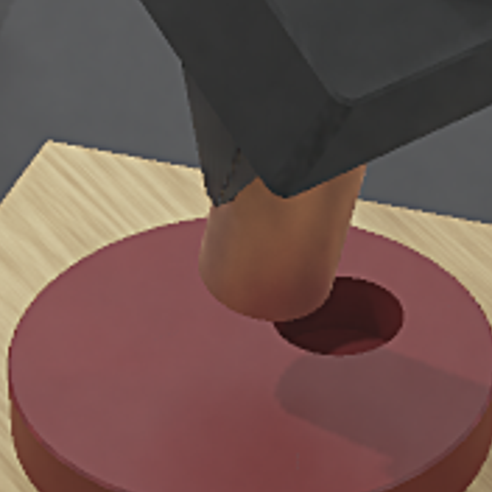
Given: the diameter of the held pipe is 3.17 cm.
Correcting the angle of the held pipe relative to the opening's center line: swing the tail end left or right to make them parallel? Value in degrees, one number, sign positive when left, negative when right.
10
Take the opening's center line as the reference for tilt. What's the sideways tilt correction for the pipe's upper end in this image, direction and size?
Left, 10°
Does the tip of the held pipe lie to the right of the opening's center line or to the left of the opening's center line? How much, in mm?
17 mm left
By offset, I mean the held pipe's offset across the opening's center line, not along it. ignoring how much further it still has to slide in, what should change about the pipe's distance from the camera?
make it farther
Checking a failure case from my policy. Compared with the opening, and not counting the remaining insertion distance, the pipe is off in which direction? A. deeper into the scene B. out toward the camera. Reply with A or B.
B
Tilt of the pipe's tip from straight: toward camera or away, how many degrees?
Away, 12°
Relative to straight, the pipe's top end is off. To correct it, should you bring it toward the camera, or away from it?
away
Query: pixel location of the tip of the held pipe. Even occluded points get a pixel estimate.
x=265, y=269
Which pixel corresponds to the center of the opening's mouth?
x=337, y=315
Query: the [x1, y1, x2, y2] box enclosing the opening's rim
[271, 276, 403, 355]
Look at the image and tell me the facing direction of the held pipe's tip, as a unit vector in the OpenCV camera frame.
[-0.20, 0.68, 0.71]
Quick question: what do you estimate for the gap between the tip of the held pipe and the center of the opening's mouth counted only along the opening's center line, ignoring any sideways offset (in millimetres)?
26
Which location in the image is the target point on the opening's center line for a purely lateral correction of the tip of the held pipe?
x=338, y=227
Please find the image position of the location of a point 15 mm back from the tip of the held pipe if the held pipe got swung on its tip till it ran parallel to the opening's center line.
x=265, y=216
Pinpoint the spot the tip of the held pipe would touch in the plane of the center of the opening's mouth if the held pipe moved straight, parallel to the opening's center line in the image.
x=266, y=357
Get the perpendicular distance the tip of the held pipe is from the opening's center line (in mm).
24
